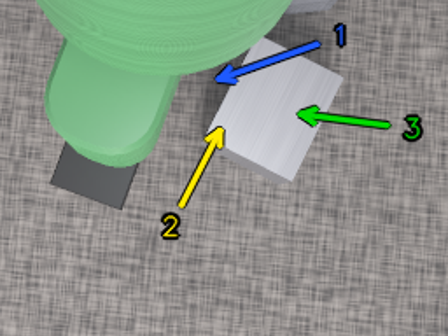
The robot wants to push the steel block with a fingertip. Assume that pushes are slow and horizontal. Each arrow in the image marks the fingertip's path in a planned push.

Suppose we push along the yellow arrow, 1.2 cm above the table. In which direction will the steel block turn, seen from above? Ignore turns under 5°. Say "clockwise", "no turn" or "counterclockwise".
clockwise
